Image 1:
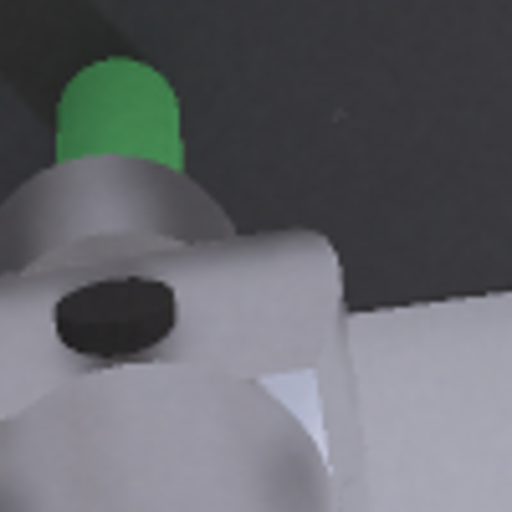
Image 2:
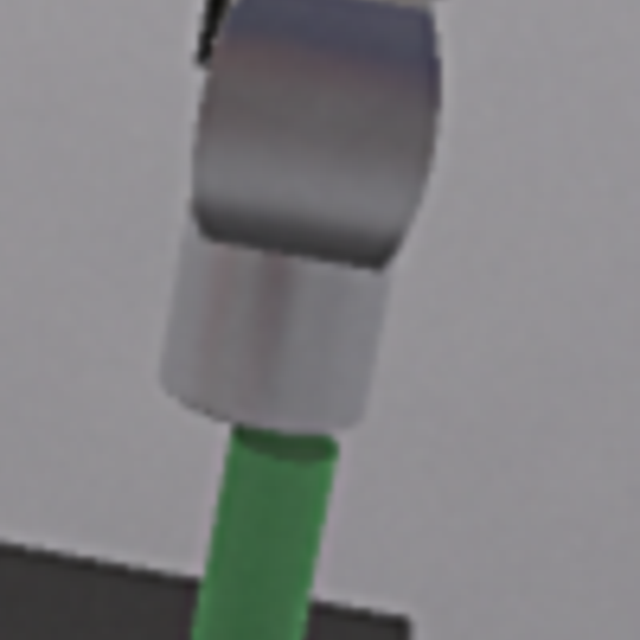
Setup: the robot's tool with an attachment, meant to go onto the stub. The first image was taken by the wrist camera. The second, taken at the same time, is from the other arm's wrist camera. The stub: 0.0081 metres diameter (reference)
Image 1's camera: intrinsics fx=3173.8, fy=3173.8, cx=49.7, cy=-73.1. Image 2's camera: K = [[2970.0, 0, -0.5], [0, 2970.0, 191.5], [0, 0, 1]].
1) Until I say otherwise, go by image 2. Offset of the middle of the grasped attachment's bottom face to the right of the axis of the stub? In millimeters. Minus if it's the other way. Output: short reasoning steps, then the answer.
Leading end at (261, 396), stub at (285, 439)
Gap along the axis ≈ 3.1 mm
Pushed straight on, it lands at (253, 435)
Its miss has a component of 31.4 px to the left
Scale that way ≈ 13.81 px/mm
Offset = 31.4 / 13.81 = 2.3 mm
So: -2.3
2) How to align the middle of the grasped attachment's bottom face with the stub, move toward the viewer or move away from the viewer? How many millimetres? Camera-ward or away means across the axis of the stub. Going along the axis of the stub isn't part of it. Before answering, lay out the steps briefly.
Image 2: leading end at (261, 396), stub at (285, 439)
Image 1: leading end at (108, 285), stub at (121, 302)
Let g be the gap along the axis, d the offset away from image 2's camera, and s the offset to the right in image 2
s ≈ -2.3 mm
In image 2 it looks 2.7 mm out along the axis: 0.92 g + 0.39 d = 2.7
In image 1 it looks -0.7 mm across the axis (right is positive): 1.0 d + 0.1 s = -0.7
Solving: g = 3.1 mm, d = -0.5 mm
So: 0.5 mm away
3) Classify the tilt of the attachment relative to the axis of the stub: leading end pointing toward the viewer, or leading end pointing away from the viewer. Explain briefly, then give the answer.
If it were straight, the attachment would be seen about 68° from end-on
It's seen about 71° from end-on
Its tail end leans 71 - 68 = 3° away from the viewer, so its leading end points toward the viewer
So: Toward
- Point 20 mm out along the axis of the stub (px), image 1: (123, 444)
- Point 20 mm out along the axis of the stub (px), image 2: (334, 181)
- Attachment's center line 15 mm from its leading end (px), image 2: (298, 199)
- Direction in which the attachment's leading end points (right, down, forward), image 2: [-0.15, 0.95, 0.27]
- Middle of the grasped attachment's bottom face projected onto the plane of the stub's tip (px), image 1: (108, 265)
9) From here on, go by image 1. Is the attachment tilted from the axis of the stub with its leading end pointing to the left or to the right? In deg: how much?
3° left
